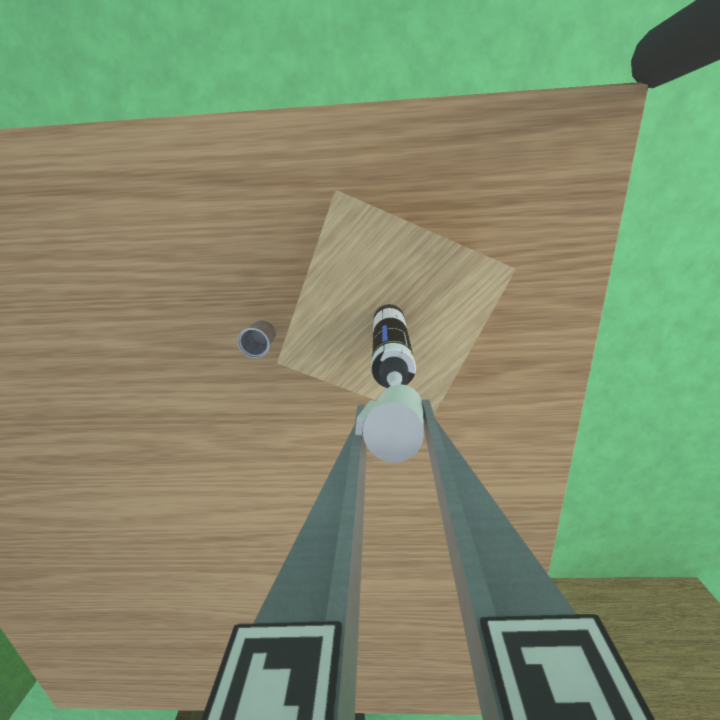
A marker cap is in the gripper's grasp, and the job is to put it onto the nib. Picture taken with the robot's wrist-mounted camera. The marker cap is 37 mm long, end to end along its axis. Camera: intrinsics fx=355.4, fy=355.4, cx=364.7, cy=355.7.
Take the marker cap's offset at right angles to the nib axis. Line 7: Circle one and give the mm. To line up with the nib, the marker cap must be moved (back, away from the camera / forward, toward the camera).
Back, away from the camera, 1.1 mm
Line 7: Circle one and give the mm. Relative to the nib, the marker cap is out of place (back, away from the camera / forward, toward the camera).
Forward, toward the camera, 1.1 mm
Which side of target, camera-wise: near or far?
Near.
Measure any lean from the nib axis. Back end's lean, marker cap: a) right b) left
b
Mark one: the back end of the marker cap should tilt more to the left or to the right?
right
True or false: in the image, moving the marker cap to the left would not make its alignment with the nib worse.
True
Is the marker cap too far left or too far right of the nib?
right
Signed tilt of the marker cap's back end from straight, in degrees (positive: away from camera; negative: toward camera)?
-20°
